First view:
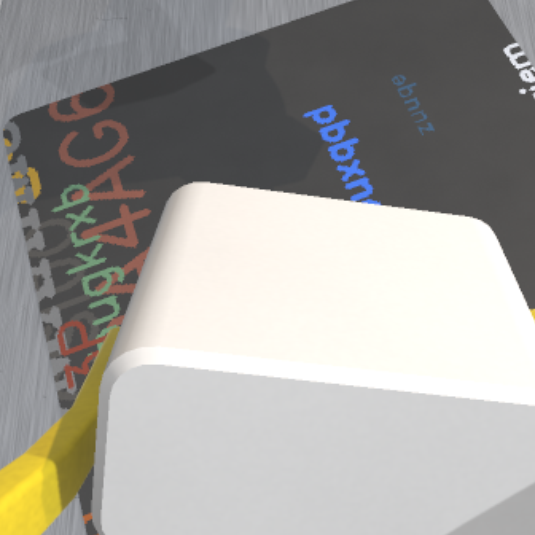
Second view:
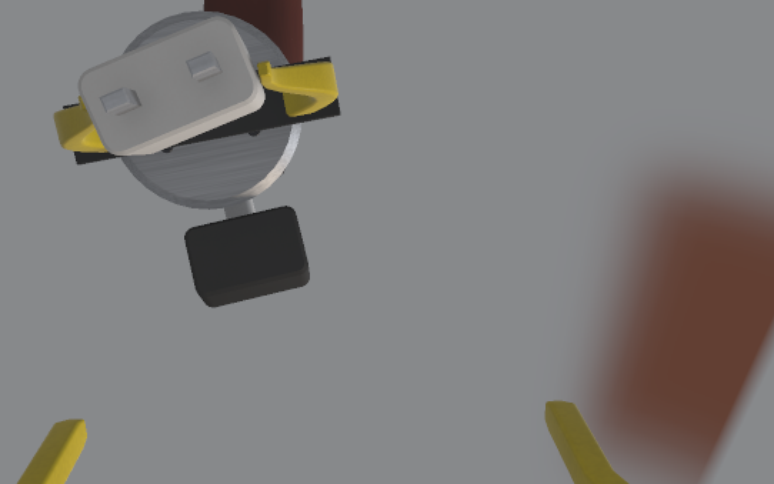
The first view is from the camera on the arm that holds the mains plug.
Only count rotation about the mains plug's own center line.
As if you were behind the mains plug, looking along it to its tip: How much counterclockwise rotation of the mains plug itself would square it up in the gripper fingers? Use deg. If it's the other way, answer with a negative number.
11.3

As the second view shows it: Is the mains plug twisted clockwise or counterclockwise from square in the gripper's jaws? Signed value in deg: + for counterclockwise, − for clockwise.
11.3
